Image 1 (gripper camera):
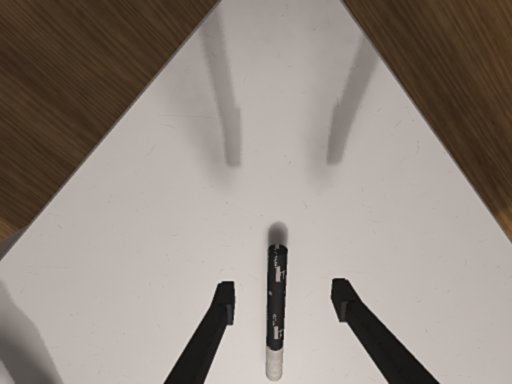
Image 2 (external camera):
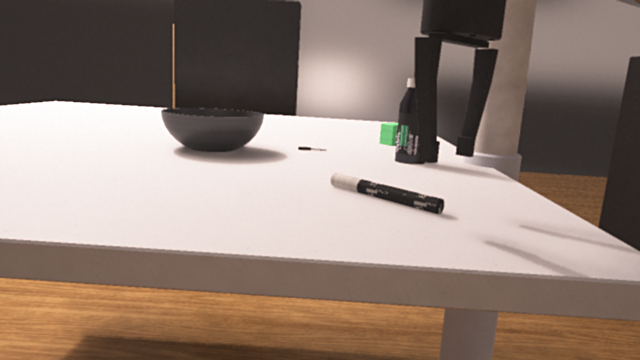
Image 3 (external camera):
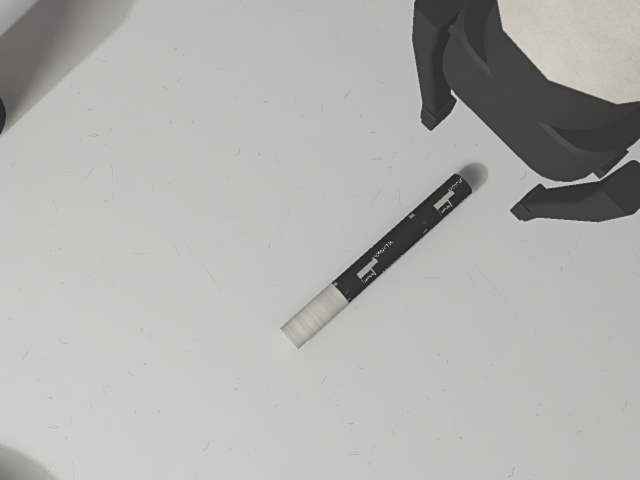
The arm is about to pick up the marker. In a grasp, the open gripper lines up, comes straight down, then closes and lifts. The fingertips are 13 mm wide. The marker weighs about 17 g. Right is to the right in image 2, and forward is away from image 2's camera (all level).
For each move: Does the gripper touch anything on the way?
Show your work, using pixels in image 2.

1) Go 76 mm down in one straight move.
Path of the gripper's tip: [447, 158] to [438, 234]
Height above the table: 55 mm to -20 mm
After 56 mm, a finger hits the table at [466, 211].
Answer: Yes.
